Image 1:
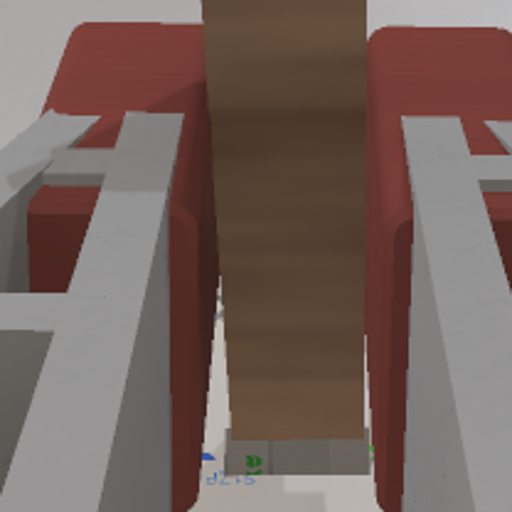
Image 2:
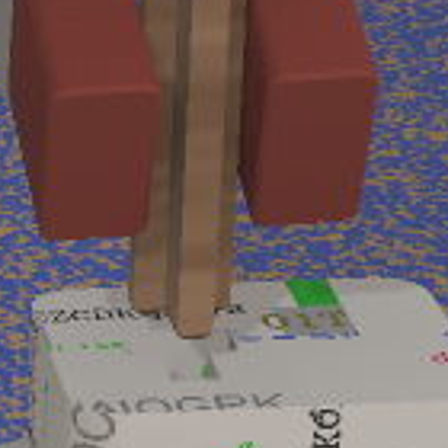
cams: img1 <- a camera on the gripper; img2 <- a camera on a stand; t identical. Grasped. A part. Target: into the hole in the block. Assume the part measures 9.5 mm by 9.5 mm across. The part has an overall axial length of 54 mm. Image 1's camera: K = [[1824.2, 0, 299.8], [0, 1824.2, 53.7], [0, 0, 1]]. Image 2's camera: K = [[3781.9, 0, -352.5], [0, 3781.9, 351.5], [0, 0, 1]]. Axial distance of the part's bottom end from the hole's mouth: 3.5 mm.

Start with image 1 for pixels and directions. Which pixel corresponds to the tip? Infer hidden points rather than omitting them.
(298, 393)

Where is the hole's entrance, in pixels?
(298, 415)

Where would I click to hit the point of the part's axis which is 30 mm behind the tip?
(289, 92)

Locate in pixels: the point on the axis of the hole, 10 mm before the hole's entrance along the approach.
(295, 328)

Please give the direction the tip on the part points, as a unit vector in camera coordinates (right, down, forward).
[0.02, 0.76, 0.65]

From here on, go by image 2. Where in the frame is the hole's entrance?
(185, 357)

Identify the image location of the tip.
(184, 321)

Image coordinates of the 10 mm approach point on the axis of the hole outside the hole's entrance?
(190, 262)

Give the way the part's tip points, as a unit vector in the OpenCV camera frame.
[0.01, 0.91, 0.41]

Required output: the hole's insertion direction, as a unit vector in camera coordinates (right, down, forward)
[0.01, 0.91, 0.41]

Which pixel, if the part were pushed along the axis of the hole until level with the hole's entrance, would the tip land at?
(183, 354)

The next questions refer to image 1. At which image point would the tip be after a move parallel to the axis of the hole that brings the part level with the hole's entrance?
(299, 422)

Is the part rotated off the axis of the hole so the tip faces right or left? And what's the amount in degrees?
0°

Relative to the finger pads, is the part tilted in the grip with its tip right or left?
right

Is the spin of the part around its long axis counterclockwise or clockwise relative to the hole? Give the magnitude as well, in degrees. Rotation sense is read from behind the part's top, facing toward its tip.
0°

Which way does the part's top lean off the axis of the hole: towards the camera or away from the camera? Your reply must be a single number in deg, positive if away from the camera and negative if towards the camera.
0

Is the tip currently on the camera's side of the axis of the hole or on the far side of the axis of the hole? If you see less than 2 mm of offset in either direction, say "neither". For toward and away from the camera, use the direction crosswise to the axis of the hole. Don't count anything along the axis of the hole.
neither

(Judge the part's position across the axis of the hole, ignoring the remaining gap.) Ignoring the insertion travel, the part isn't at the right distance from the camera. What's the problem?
It's too close to the camera.

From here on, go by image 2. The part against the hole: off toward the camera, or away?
away

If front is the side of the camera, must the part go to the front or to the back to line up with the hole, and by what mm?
To the front, 0.6 mm.
